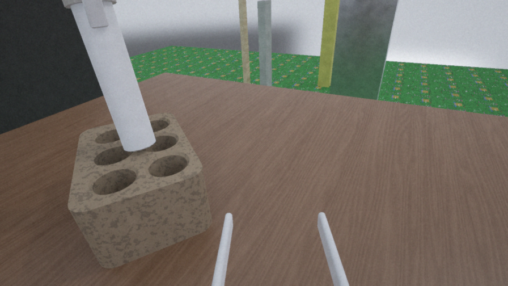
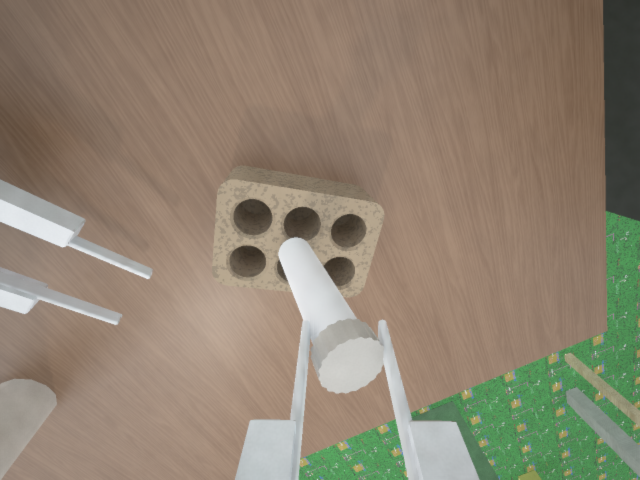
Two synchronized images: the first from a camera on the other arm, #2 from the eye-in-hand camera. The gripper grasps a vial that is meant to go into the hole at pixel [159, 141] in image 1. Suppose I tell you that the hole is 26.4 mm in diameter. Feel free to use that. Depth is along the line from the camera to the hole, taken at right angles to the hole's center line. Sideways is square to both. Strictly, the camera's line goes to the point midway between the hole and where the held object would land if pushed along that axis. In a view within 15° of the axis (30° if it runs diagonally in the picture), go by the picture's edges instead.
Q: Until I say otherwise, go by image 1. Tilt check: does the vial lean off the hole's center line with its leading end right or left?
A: Right
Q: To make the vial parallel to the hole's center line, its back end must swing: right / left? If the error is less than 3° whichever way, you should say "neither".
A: neither
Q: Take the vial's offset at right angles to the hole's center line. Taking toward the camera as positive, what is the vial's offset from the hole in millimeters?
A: 2.6 mm
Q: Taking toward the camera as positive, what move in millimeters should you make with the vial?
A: -2.6 mm
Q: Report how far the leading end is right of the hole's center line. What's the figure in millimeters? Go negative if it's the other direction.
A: -14.1
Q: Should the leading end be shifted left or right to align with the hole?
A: Right
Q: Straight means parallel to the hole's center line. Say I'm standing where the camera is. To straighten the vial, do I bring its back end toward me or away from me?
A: Toward
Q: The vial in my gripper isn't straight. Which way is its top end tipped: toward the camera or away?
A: Away from the camera.
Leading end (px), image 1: [140, 145]
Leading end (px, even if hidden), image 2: [294, 252]
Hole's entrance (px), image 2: [294, 268]
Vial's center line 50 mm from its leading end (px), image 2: [313, 289]
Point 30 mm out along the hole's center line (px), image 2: [296, 290]
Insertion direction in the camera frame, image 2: [-0.12, -0.40, 0.91]
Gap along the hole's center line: 2.0 mm
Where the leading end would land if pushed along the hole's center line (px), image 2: [294, 250]
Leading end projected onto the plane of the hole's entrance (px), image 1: [141, 147]
